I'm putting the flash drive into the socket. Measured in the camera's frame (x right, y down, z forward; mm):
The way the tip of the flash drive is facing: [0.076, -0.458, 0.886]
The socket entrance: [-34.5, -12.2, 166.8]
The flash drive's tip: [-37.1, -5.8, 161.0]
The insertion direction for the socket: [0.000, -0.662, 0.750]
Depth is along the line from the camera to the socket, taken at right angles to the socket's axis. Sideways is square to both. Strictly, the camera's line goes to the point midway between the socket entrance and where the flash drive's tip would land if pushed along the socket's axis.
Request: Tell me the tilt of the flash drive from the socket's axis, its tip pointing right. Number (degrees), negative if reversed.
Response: 9

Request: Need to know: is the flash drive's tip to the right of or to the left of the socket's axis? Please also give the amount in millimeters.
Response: 2.1 mm left

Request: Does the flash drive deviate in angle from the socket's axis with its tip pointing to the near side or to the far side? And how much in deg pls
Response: 12° to the far side

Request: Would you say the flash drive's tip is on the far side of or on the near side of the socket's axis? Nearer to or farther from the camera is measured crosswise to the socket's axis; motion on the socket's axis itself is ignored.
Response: far side
